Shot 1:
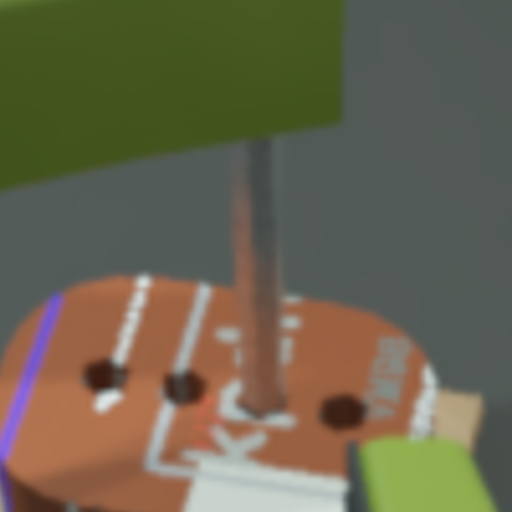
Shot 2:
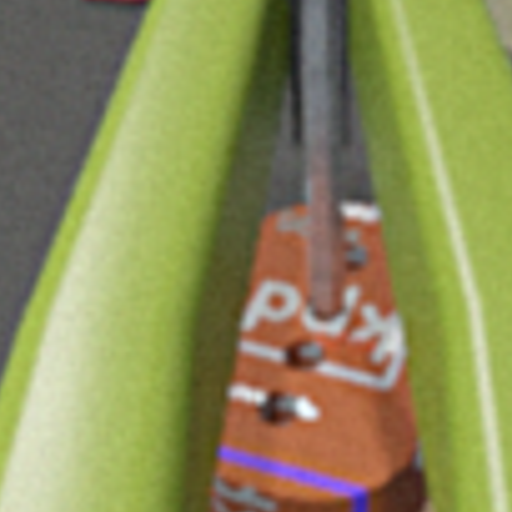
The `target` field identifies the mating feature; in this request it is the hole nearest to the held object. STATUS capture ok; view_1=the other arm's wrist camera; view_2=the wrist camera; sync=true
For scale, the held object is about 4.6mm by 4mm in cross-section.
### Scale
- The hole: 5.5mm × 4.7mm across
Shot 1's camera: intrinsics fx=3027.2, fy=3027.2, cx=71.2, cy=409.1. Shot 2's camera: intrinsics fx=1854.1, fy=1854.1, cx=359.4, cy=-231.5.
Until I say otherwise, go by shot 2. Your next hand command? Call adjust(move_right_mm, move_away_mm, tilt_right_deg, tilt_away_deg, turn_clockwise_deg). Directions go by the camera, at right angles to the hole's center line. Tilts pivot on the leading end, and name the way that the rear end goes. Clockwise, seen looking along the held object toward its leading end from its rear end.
adjust(0.0, -0.1, 0, 0, 0)
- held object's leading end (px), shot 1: [263, 399]
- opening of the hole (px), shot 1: [262, 400]
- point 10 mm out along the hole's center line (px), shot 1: [260, 332]
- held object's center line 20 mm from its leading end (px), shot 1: [258, 260]
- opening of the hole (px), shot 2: [327, 305]
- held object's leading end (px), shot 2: [327, 303]
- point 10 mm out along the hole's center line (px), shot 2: [326, 244]
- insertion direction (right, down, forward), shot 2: [0.01, 0.86, 0.52]
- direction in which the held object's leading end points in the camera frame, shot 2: [0.00, 0.86, 0.52]
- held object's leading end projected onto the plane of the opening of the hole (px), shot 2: [327, 304]
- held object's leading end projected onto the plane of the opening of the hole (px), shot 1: [263, 400]

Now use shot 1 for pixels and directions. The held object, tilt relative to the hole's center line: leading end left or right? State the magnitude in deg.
0 degrees
